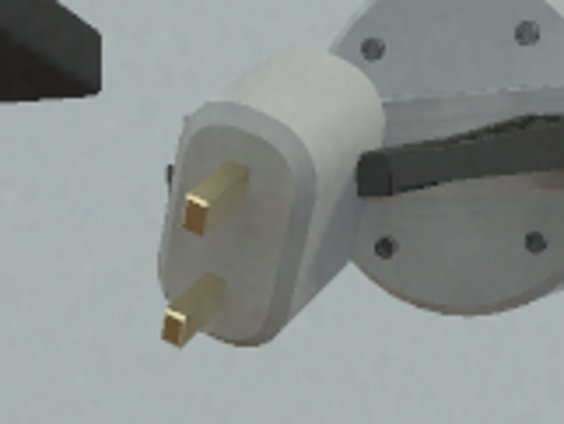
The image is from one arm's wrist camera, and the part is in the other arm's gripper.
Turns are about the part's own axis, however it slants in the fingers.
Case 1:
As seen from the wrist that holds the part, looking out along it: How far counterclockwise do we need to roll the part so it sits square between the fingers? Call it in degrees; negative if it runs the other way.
-27

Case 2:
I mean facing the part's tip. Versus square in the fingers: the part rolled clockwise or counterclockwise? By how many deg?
27 degrees clockwise

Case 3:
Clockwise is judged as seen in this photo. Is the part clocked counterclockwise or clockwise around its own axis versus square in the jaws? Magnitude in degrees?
27 degrees clockwise

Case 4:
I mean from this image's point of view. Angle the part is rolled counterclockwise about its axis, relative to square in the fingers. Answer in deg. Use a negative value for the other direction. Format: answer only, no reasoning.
-27
